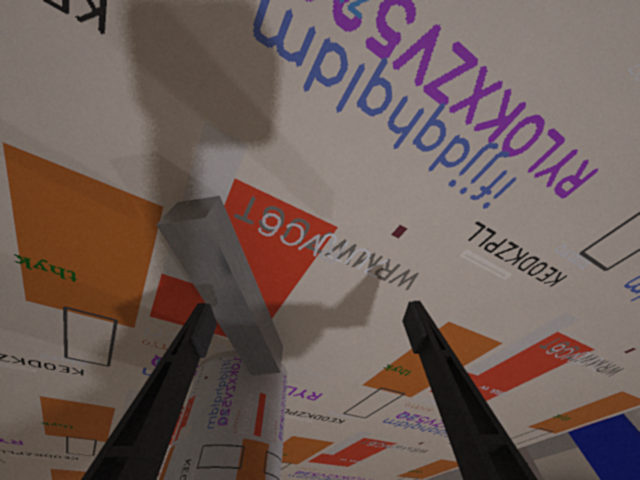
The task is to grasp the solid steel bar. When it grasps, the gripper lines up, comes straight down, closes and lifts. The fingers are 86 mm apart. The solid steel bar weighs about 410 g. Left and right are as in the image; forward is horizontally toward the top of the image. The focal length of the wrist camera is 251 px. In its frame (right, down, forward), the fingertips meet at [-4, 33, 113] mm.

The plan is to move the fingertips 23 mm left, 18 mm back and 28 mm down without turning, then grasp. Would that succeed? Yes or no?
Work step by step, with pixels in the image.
Open fingertips: [197, 294] and [346, 293]
Their height above the table: 8 mm
Way in: clear.
The fingers overlap it by 12 mm from their tips.
Width at the pads: 21 mm
Once gripped, the pads press on it head-on.
Weight: about 410 g
Center of mass: [238, 303], 6 mm horizontally from the middle of where it's gripped
The pads can hold that.
Answer: Yes
